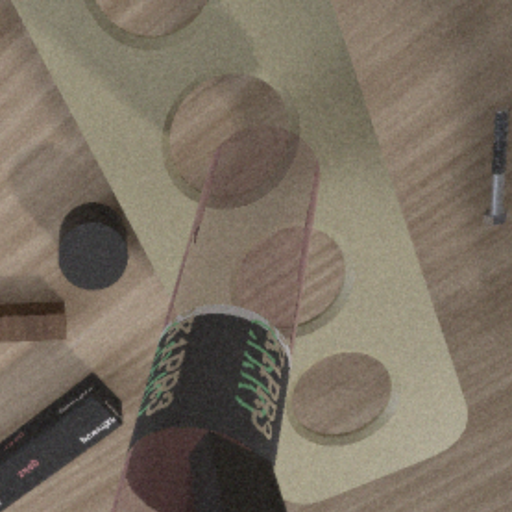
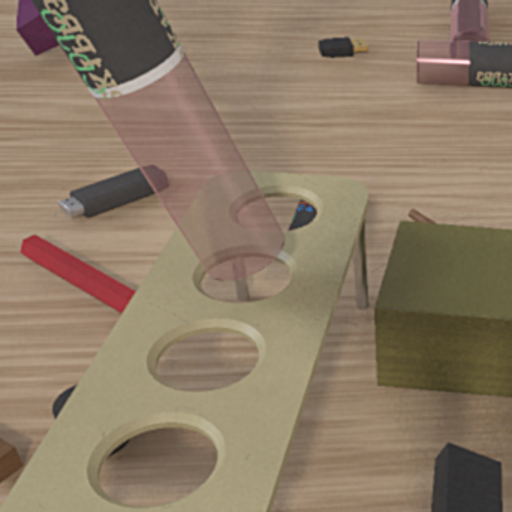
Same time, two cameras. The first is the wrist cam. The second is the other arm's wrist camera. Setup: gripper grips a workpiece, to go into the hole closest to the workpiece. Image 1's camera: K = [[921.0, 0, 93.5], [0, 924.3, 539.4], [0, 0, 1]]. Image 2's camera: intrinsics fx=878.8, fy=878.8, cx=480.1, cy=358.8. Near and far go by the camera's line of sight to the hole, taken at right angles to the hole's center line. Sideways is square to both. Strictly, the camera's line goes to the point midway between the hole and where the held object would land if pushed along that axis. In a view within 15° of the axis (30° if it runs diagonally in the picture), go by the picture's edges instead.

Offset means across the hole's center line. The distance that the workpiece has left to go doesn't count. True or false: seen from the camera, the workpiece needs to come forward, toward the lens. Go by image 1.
True

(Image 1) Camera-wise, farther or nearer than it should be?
Farther

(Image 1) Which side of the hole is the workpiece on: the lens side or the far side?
the far side

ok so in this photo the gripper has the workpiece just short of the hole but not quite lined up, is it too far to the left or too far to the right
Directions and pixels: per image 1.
too far to the right

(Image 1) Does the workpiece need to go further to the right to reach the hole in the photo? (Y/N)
N

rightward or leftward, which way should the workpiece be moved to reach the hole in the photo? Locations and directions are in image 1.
leftward

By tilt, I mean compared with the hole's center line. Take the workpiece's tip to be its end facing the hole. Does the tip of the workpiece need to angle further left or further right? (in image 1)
Further left

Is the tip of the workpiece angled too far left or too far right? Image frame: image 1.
Too far right

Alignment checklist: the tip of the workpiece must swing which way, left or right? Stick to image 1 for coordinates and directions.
left

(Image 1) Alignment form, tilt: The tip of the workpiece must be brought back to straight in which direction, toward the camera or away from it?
The tip must be brought back 6° away from the camera.
